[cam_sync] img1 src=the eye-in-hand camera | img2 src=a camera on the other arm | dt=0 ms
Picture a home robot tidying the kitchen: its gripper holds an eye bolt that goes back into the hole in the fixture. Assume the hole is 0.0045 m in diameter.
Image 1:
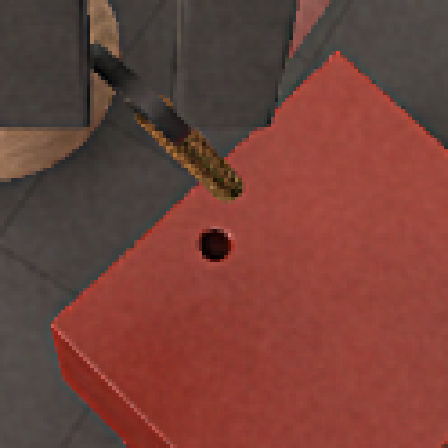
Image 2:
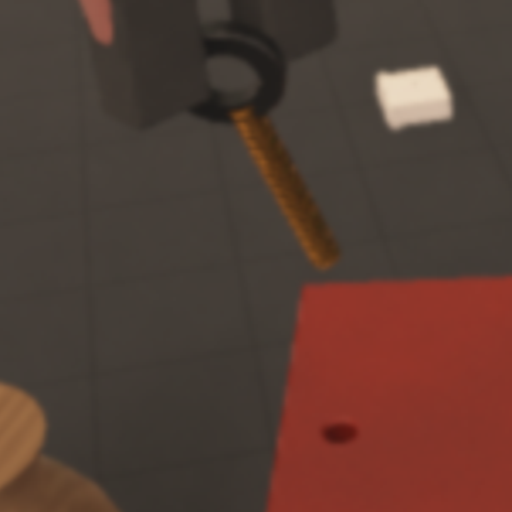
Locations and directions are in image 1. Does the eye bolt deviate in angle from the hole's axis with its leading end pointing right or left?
right

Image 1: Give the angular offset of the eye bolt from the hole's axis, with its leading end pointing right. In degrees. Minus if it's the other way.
+20

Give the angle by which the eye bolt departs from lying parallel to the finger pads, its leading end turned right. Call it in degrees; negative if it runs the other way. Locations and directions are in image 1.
+21

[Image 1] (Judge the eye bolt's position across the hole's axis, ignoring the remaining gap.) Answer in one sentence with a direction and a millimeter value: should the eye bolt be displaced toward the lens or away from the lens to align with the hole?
It should be displaced 1.2 mm away from the lens.

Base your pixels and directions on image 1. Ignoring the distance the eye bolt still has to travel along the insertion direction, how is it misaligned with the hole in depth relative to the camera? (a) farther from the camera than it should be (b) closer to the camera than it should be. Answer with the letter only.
b

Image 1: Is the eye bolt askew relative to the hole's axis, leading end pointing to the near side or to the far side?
far side

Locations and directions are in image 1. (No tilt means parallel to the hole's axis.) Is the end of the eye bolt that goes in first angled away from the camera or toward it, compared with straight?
away
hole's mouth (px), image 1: (215, 244)
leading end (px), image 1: (229, 188)
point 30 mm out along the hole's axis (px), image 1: (230, 173)
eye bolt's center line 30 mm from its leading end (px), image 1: (143, 101)
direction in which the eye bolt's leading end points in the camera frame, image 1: [0.36, 0.36, 0.86]
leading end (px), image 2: (326, 257)
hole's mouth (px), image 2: (340, 430)
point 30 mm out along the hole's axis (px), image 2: (319, 238)
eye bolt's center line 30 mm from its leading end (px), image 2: (233, 87)
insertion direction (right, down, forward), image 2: [0.07, 0.87, 0.49]
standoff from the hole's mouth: 27.8 mm
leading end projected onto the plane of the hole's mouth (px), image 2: (346, 434)
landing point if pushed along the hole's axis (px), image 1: (215, 252)

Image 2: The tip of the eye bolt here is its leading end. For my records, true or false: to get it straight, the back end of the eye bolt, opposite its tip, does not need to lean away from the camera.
False

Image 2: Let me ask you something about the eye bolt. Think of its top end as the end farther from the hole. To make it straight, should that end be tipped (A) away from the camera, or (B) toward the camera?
A

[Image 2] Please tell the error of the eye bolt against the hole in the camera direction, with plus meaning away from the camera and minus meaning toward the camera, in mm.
-0.9 mm

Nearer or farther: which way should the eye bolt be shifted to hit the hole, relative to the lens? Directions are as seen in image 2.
Farther
